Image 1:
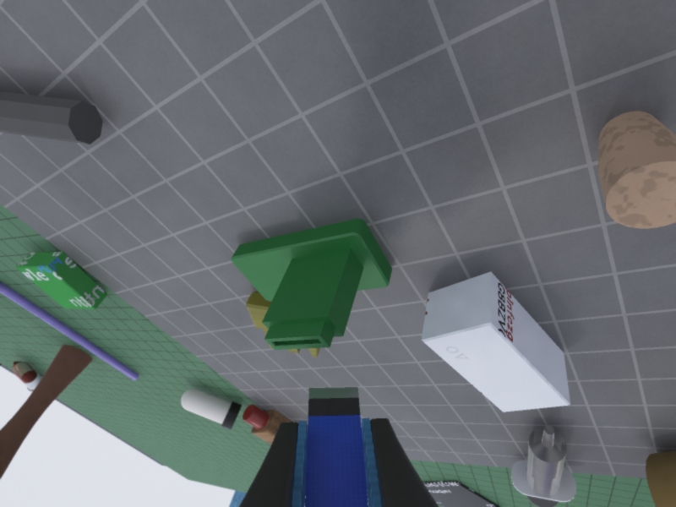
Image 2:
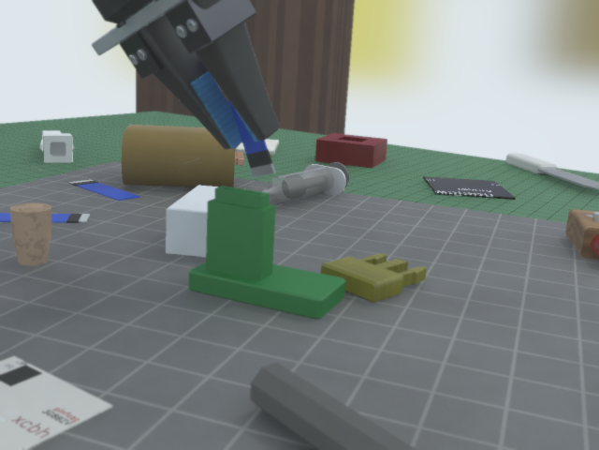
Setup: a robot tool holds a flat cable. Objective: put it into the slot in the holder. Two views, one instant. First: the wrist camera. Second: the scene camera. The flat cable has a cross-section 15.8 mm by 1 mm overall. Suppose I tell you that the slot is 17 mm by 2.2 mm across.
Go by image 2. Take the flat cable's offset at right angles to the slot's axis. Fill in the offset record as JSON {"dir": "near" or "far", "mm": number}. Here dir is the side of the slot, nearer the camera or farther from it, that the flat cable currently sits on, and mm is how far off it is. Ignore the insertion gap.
{"dir": "far", "mm": 21}
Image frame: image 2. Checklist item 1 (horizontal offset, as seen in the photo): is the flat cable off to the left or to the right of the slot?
Right
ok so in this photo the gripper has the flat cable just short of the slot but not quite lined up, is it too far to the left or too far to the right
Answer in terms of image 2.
too far to the right
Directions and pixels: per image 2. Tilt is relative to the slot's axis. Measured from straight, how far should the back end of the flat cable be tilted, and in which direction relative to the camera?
6.3°, toward the camera
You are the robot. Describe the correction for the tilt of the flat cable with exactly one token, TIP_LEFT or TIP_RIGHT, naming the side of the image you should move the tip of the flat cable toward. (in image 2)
TIP_LEFT
